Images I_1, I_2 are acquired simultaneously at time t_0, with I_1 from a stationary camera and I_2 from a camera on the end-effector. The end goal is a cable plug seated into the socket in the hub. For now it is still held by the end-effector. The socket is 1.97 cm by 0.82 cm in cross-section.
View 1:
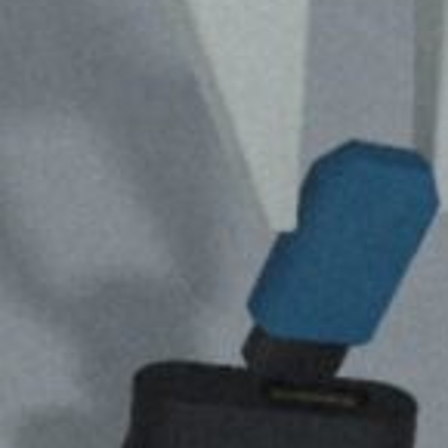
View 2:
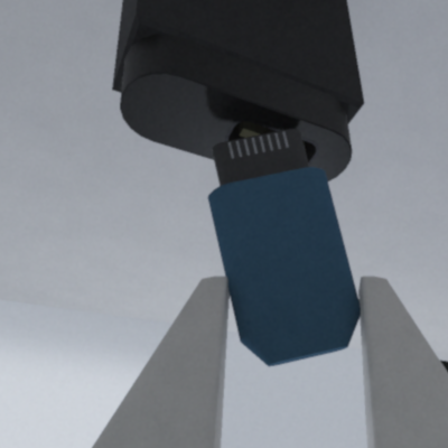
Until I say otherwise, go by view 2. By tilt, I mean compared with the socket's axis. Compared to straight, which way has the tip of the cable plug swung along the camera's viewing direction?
Toward the camera
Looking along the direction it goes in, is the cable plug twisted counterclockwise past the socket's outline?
Yes.
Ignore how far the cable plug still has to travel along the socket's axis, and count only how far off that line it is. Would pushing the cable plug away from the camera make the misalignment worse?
No
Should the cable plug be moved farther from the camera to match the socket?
Yes
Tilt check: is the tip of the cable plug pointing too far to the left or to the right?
left
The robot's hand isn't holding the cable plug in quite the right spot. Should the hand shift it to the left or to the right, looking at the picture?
It should shift it to the right.
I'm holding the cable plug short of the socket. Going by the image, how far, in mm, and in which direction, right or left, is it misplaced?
3.6 mm, left
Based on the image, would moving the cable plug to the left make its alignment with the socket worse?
Yes
